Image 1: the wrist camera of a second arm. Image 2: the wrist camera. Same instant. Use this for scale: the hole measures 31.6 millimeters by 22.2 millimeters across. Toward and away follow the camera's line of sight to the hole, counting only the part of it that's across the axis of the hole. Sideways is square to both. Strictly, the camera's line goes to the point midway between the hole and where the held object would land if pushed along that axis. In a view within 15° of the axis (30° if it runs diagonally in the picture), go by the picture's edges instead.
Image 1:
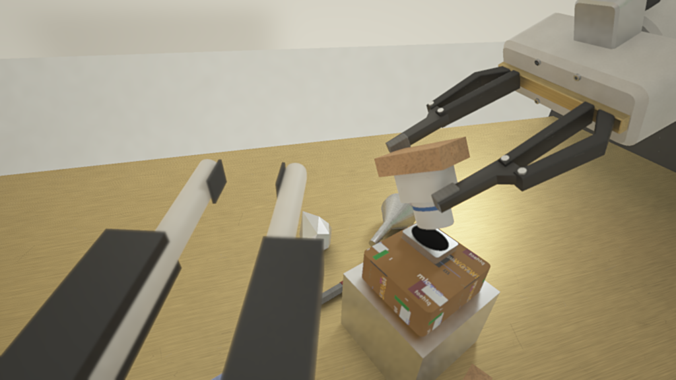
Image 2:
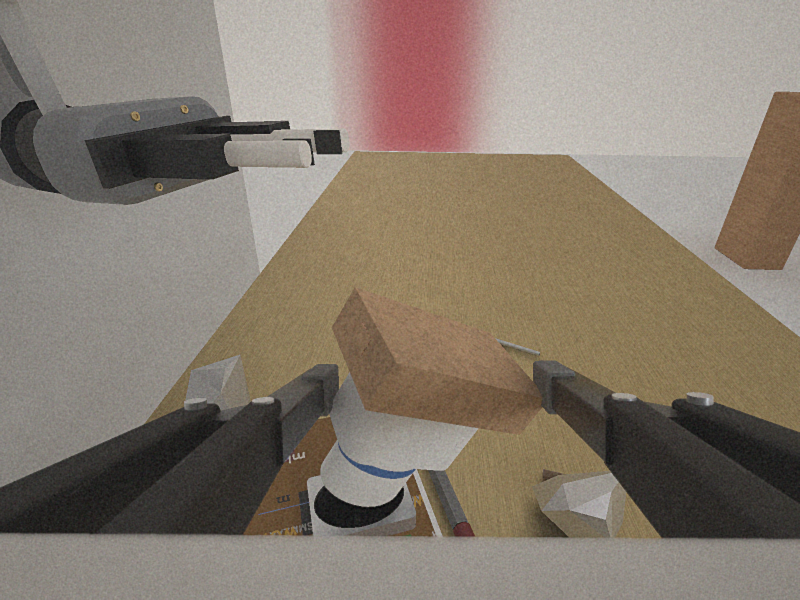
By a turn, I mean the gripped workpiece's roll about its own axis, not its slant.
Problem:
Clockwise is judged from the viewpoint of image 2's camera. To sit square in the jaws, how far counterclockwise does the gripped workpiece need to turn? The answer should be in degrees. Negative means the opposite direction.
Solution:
-27
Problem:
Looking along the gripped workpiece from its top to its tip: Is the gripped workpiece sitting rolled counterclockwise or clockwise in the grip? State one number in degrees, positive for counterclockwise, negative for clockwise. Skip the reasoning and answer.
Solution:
+27
